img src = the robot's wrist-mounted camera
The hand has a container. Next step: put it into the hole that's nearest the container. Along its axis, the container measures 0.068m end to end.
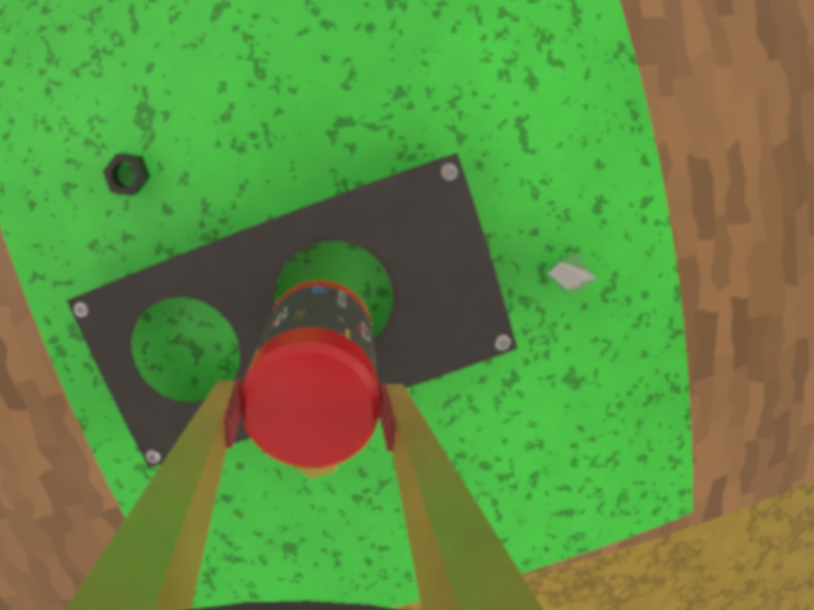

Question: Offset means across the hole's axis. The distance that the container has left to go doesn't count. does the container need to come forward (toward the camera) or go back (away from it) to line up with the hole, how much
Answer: forward, 7.3 mm
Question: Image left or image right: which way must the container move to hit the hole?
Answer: Image right
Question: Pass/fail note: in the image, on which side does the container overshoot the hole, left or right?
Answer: Left
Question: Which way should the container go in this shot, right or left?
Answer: It should go right.
